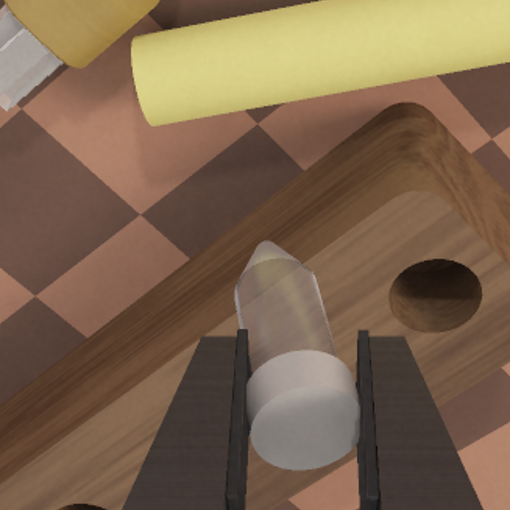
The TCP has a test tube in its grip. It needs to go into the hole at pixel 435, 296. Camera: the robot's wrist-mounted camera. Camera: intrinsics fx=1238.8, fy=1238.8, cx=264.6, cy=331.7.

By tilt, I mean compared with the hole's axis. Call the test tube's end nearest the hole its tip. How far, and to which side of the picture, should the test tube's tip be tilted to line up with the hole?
9° to the right

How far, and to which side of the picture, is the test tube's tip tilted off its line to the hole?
9° to the left

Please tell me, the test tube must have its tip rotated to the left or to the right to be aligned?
To the right.

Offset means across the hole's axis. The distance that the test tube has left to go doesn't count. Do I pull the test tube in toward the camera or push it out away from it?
Push it out away from the camera, 18.4 mm.

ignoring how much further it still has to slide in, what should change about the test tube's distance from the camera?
make it farther

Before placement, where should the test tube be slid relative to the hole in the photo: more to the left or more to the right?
It should be slid more to the right.

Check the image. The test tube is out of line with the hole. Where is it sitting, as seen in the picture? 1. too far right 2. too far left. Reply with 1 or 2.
2
